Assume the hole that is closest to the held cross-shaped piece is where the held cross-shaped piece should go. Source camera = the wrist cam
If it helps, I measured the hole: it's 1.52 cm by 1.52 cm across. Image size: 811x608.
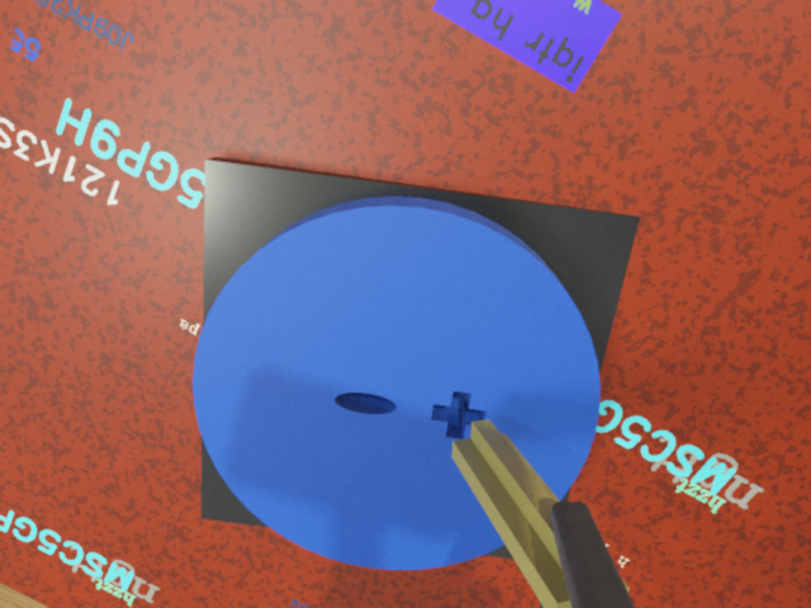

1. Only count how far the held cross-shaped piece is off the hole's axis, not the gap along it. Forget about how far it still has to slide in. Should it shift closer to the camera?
Yes

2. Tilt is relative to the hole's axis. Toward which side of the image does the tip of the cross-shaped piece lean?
Left

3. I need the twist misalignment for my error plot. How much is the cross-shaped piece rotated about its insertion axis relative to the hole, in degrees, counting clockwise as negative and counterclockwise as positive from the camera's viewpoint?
5.5°

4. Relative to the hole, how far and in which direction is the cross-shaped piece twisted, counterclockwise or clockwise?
It's twisted 5.5° counterclockwise.

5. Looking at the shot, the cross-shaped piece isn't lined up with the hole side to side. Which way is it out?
Right

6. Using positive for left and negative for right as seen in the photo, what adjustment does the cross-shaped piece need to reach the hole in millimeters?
+4.7 mm

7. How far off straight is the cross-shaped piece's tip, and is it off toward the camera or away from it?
3.5°, toward the camera
